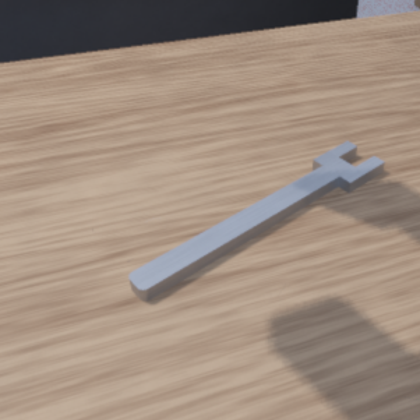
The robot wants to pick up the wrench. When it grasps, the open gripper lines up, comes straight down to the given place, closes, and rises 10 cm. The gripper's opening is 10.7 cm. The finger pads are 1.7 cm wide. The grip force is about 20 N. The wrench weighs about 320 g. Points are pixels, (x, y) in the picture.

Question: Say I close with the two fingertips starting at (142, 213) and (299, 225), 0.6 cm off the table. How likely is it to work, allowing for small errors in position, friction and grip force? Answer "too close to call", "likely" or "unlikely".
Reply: too close to call
